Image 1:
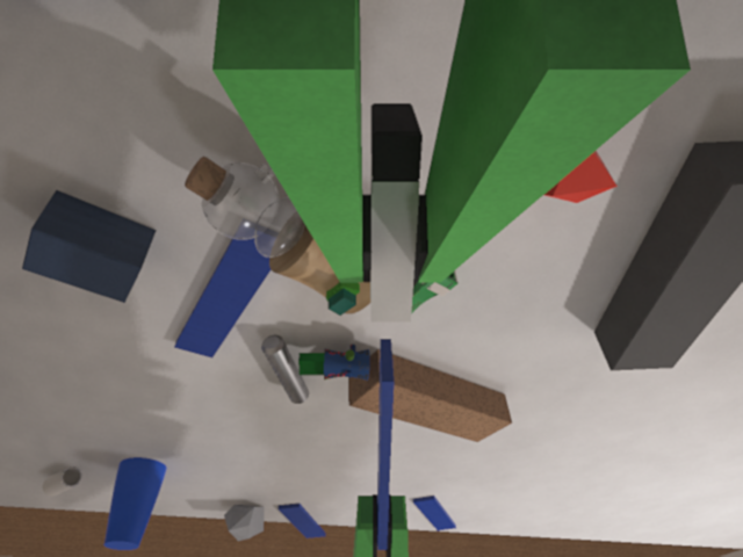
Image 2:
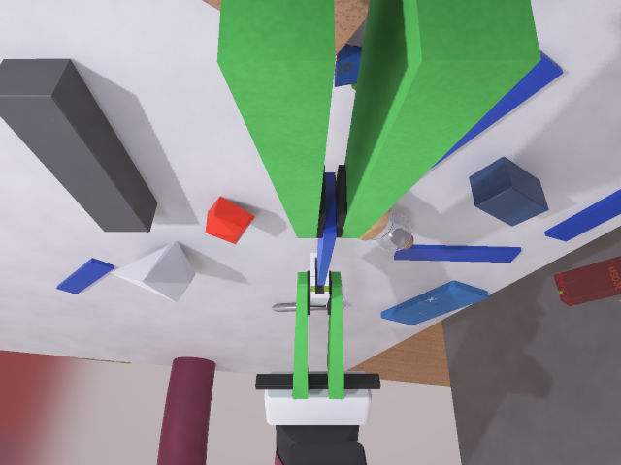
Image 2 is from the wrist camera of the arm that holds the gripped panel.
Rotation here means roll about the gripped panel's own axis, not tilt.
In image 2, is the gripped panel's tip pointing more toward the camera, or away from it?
away
